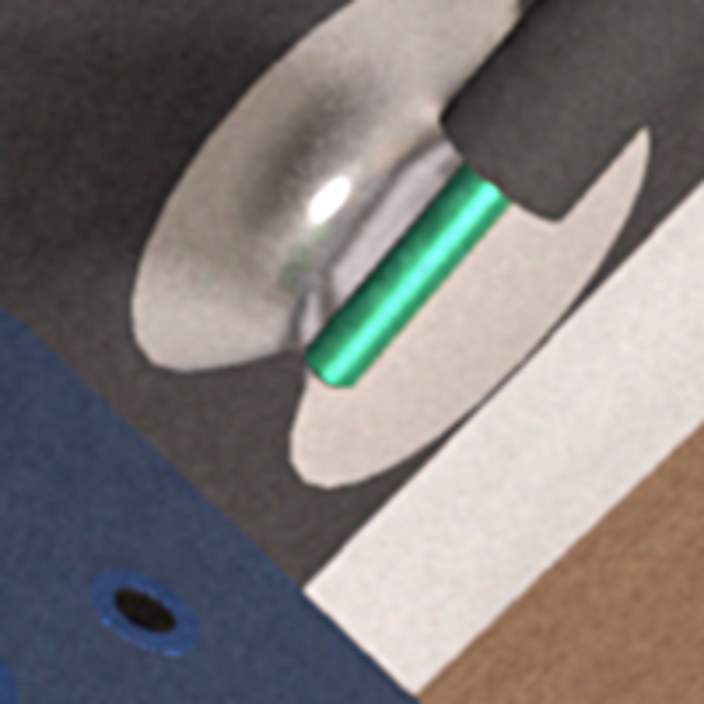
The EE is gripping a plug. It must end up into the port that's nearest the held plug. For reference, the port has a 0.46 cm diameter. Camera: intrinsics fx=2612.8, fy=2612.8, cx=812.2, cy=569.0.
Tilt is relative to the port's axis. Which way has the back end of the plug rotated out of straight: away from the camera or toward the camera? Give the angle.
Away from the camera, 3°

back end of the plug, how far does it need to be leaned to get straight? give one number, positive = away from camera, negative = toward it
-3°

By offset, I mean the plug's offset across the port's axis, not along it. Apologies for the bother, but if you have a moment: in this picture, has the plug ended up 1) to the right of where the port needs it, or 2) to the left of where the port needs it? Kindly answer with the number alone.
1

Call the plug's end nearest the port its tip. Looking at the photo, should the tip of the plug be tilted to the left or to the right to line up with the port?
To the right.

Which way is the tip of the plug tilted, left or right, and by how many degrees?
Left, 7 degrees

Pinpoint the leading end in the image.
[324, 373]

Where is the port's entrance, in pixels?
[144, 610]

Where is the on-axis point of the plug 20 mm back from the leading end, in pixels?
[522, 142]

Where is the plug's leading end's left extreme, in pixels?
[306, 359]

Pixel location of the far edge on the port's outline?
[155, 595]

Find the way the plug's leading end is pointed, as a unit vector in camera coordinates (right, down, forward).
[-0.66, 0.68, 0.31]

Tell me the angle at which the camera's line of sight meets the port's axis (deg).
58

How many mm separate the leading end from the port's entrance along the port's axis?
22 mm

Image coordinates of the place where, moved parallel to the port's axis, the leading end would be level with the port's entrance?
[161, 619]

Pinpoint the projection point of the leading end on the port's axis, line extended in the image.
[306, 363]

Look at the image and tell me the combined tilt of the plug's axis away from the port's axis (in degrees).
7
